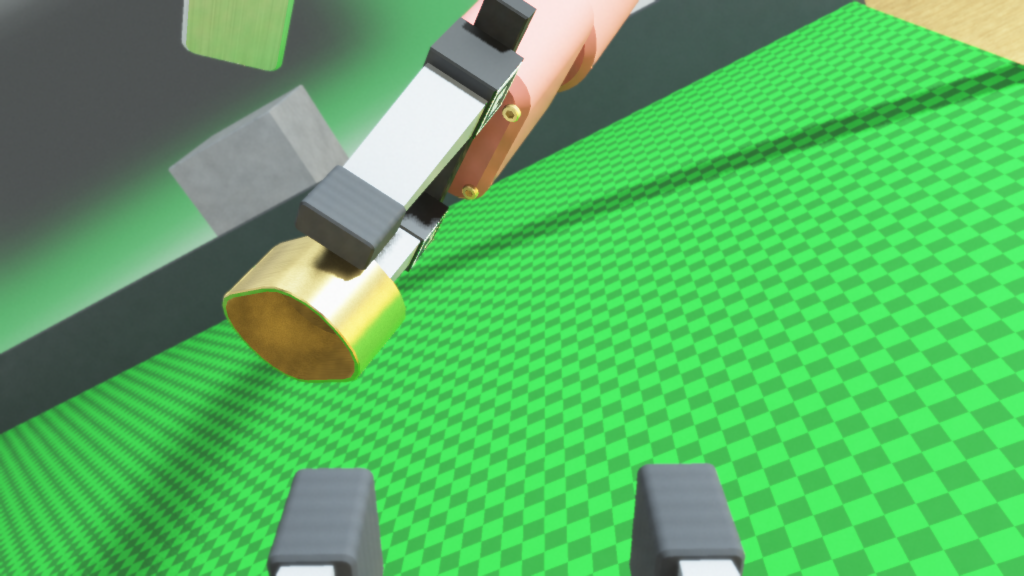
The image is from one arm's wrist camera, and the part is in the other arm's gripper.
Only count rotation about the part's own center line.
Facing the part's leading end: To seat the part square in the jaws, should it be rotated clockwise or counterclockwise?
Counterclockwise
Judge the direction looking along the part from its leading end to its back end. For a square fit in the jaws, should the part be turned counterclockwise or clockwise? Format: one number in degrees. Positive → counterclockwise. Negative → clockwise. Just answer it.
32.1
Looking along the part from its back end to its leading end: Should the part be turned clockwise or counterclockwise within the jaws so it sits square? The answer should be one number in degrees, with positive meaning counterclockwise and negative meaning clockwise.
-32.1
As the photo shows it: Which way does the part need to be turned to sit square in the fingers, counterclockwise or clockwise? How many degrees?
32.1 degrees counterclockwise
